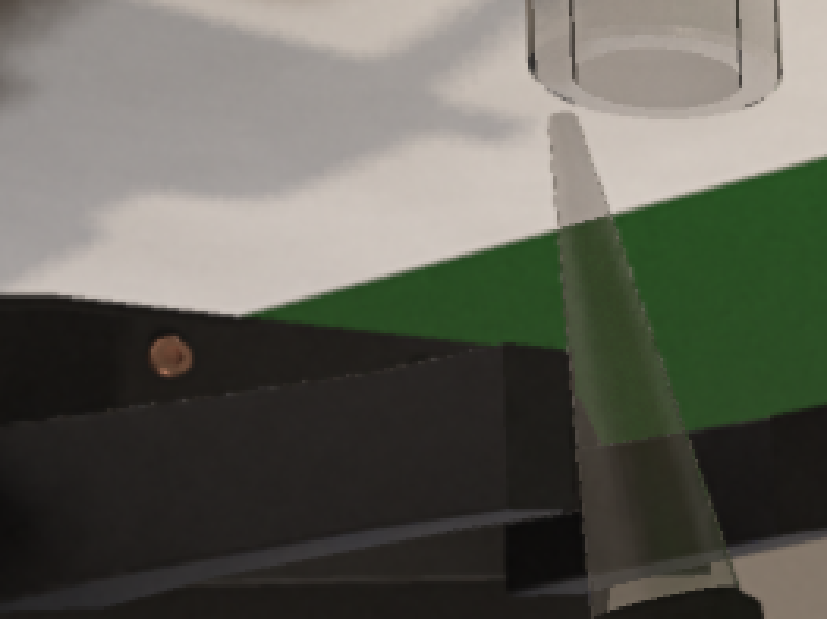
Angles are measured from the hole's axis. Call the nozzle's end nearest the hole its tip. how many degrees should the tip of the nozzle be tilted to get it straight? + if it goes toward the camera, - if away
+3°
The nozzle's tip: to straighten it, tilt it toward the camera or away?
Toward, by 3°.
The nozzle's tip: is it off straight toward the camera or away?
Away, by 3°.
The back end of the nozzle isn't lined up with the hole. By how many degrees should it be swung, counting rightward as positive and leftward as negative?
-9°
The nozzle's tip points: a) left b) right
a
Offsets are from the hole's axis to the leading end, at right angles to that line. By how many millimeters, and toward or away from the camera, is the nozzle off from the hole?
1.7 mm away from the camera.
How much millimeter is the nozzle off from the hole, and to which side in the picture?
4.8 mm to the left
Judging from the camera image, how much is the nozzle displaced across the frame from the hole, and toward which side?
4.8 mm toward the left
